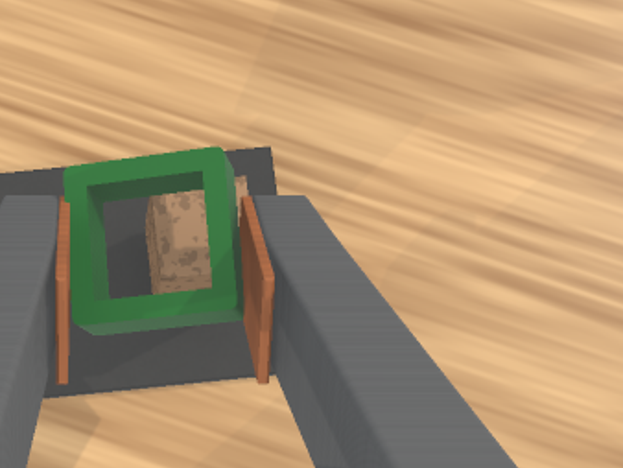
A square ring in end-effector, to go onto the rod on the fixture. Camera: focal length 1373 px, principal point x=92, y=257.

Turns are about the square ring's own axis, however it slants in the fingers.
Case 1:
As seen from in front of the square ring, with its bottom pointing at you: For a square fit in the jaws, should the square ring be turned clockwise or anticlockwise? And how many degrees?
4° anticlockwise
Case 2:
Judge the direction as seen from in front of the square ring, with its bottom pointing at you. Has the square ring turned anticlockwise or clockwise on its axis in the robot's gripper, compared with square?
Clockwise
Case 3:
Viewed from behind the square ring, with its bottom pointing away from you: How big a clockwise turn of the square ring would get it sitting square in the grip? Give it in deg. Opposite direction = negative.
4
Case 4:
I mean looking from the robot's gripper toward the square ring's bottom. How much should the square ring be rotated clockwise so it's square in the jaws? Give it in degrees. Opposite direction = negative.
4
